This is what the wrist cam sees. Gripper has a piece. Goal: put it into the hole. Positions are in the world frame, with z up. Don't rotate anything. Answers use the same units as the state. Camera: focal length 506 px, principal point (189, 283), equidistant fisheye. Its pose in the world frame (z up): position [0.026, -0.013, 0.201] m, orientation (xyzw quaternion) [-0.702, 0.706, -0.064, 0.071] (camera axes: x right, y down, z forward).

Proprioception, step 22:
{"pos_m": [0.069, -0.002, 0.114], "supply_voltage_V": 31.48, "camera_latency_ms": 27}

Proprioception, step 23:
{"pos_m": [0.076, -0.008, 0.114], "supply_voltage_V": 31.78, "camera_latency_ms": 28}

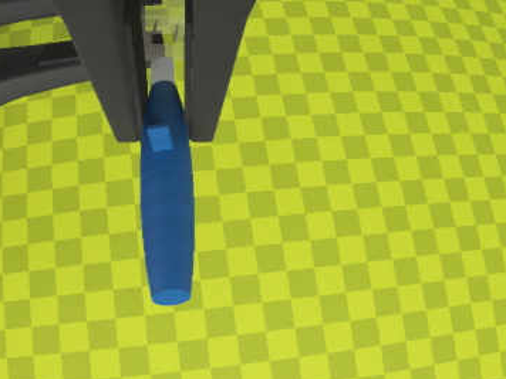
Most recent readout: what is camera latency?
28 ms
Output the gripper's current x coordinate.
0.076 m
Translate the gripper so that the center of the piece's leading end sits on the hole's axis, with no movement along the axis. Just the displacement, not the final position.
[0.000, 0.001, 0.001]
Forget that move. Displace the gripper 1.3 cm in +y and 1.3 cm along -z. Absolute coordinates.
[0.076, 0.005, 0.101]
